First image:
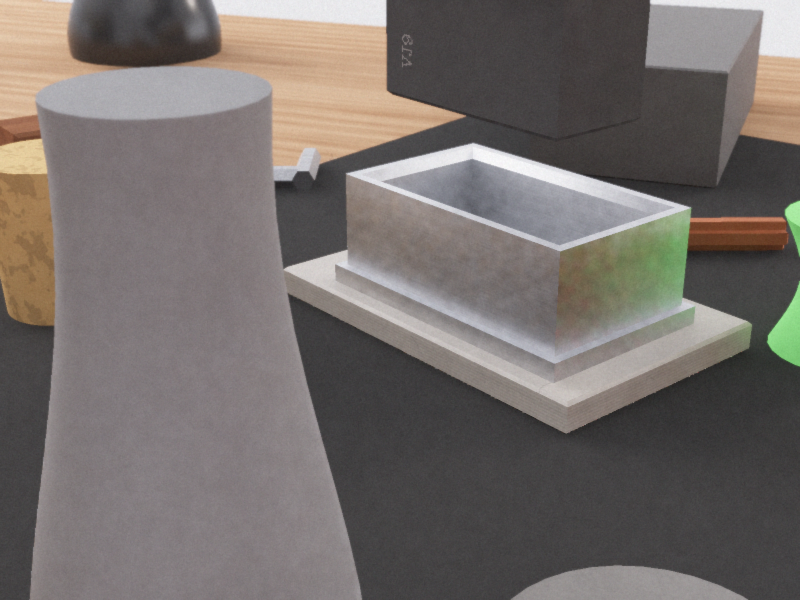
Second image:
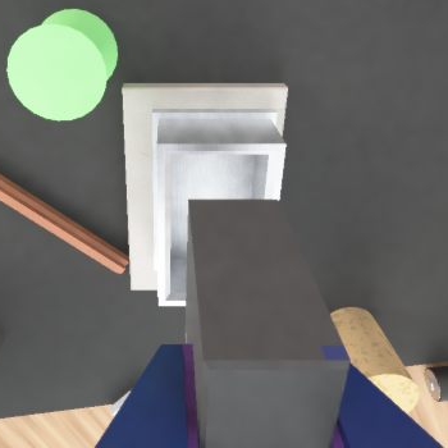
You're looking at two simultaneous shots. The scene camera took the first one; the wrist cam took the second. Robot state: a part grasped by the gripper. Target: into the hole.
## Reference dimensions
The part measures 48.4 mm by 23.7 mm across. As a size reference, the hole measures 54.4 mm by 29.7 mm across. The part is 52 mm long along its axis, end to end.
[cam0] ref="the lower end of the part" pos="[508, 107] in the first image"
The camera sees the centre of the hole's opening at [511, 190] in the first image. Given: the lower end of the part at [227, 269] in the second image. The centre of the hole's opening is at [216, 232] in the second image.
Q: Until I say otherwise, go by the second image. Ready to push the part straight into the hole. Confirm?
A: Yes. It's lined up and straight, so guide it straight in.
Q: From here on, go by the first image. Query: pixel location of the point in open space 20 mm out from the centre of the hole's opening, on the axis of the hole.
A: [514, 94]
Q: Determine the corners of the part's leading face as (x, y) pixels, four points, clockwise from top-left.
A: [392, 94], [468, 79], [633, 121], [556, 141]
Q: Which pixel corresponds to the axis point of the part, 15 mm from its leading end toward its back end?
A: [511, 32]
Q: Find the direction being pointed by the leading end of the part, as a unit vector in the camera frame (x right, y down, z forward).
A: [0.00, 0.92, 0.40]
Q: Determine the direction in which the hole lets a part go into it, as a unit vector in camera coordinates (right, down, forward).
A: [0.00, 0.92, 0.39]
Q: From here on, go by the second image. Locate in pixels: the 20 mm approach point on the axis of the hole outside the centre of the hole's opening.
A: [223, 274]
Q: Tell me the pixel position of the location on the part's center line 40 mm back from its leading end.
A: [253, 400]
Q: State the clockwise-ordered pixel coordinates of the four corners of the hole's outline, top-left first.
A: [171, 156], [270, 156], [255, 296], [170, 296]
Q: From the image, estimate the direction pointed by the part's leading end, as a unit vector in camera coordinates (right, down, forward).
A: [0.00, -0.40, 0.92]
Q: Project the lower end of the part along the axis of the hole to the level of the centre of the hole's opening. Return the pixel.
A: [220, 233]
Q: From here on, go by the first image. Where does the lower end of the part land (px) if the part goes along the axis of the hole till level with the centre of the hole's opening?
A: [505, 190]
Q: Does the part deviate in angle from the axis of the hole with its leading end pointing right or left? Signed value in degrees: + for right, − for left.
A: -0.2
